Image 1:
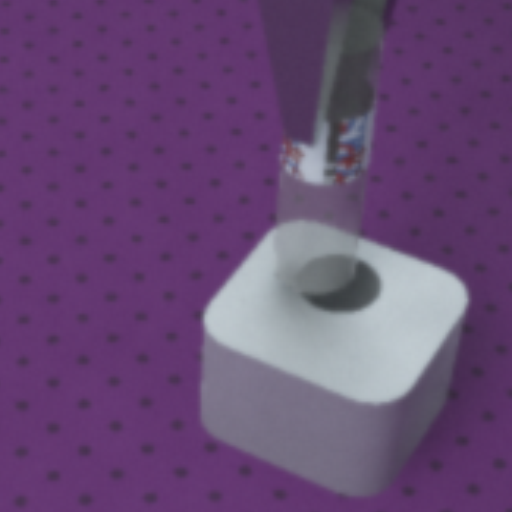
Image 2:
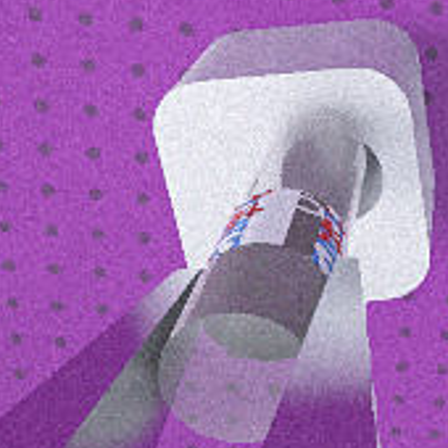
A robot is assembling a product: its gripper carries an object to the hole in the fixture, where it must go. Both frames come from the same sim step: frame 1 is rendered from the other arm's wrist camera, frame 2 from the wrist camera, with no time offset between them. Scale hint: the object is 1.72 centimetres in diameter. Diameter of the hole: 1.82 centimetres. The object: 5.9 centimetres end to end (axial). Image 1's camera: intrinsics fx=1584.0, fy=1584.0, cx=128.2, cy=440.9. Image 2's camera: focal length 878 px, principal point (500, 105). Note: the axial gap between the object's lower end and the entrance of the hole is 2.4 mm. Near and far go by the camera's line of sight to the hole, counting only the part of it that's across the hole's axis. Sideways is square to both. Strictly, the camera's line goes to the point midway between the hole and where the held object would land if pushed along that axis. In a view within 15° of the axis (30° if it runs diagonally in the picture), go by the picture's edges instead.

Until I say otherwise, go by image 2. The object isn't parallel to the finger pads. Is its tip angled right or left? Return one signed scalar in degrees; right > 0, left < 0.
-1
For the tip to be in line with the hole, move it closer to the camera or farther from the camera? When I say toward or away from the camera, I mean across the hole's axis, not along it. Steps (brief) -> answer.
Image 2: tip at (316, 157), hole at (332, 179)
Image 1: tip at (313, 269), hole at (339, 283)
Let g be the gap along the axis, d the offset away from image 2's camera, and s the offset to the right in image 2
s ≈ -3.7 mm
In image 2 it looks -2.8 mm out along the axis: 0.47 g + 0.88 d + 0.02 s = -2.8
In image 1 it looks 2.2 mm out along the axis: 0.74 g - 0.5 d + 0.46 s = 2.2
Solving: g = 2.3 mm, d = -4.3 mm
=> Farther
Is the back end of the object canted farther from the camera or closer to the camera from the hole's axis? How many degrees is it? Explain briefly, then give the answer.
If it were straight, the object would be seen about 27° from end-on
It's seen about 26° from end-on
Its back end leans 27 - 26 = 1° closer to the camera, so its tip points farther from the camera
=> 1° closer
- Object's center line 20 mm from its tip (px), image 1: (321, 195)
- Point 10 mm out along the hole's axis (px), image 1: (343, 247)
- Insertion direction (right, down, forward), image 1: [0.00, 0.66, 0.75]
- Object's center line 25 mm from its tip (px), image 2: (291, 228)
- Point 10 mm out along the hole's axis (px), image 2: (323, 206)
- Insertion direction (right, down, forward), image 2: [-0.04, -0.37, 0.93]
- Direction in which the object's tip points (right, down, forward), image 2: [-0.05, -0.35, 0.93]
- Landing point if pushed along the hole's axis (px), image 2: (318, 151)
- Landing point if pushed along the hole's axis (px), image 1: (312, 278)
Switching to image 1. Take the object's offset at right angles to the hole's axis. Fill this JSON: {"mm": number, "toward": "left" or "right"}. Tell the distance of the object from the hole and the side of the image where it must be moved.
{"mm": 5.6, "toward": "right"}
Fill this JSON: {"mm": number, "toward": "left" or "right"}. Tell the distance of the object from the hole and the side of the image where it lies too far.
{"mm": 5.6, "toward": "left"}
